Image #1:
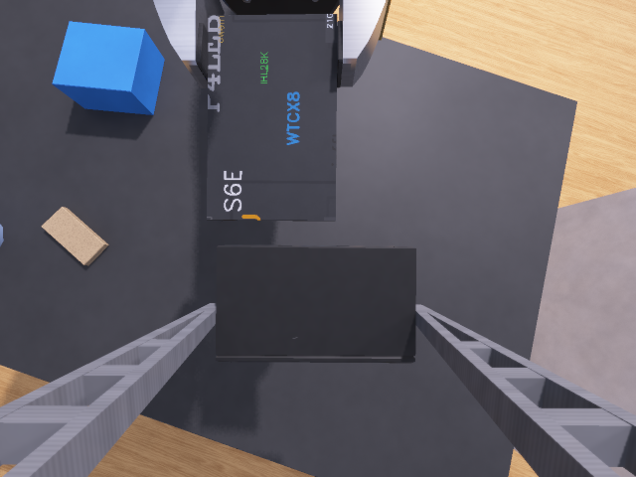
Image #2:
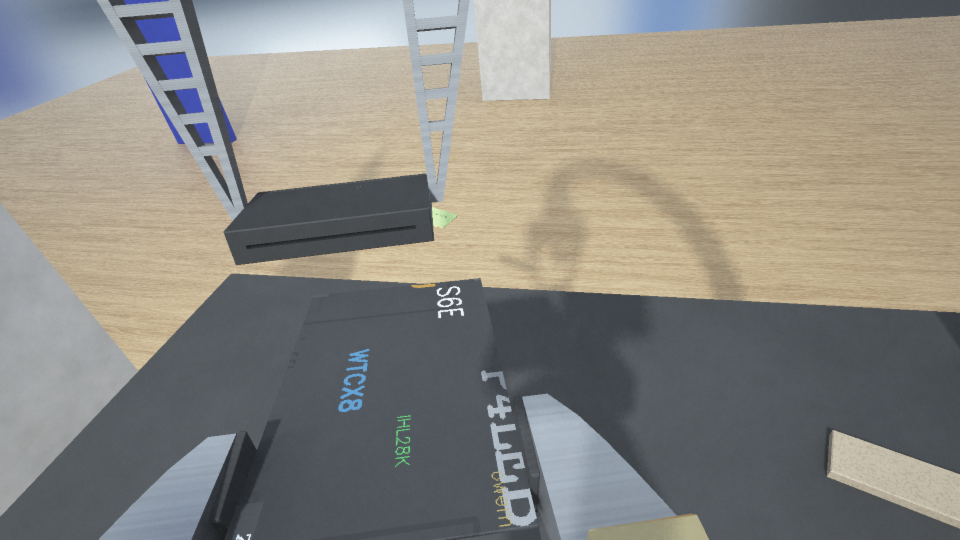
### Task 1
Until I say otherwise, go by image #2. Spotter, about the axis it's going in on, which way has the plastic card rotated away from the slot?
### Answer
Clockwise

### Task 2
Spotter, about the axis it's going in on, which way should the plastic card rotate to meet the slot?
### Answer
Counterclockwise

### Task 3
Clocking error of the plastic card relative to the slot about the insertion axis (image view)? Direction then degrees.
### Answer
CW 2 deg

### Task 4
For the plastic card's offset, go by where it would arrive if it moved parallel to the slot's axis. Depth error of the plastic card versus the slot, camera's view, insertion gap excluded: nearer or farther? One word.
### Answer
farther

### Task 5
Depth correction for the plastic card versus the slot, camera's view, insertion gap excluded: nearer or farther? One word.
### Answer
nearer

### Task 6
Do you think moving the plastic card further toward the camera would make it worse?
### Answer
No

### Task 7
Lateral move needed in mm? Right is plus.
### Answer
-23.8 mm

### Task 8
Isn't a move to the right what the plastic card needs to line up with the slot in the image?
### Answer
No

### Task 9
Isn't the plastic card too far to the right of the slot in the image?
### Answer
Yes
